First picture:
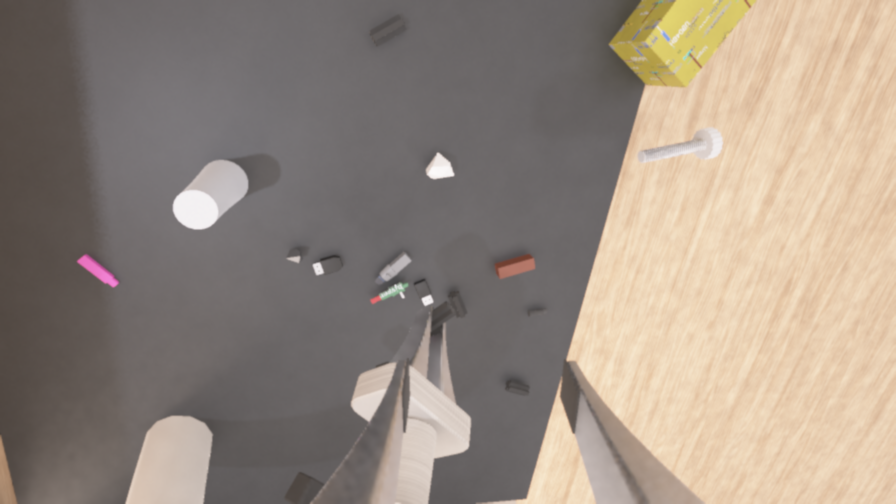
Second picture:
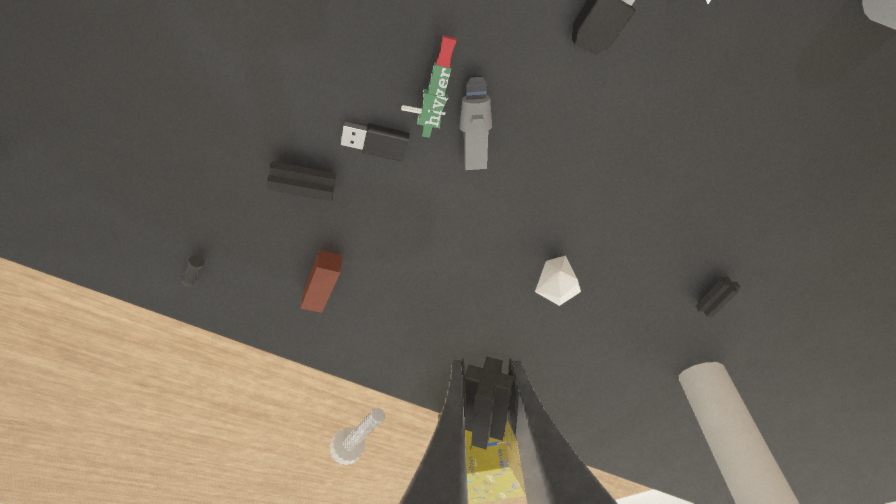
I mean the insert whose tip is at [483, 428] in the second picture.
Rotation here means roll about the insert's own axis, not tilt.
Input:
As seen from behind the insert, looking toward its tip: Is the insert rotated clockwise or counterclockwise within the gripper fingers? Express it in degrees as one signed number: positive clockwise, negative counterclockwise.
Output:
17

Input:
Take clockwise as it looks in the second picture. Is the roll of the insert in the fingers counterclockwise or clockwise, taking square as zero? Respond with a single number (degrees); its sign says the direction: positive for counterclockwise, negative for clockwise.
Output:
-17
